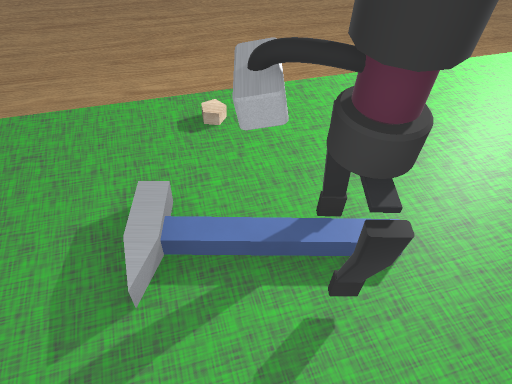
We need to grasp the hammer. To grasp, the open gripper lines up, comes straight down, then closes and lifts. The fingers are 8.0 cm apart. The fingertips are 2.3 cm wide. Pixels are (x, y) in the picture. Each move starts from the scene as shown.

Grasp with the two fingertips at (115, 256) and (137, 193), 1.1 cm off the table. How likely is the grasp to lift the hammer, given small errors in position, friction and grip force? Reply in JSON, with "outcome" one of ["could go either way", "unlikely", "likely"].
{"outcome": "unlikely"}

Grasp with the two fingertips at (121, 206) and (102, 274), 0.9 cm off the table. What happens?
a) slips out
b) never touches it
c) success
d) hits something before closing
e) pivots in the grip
b
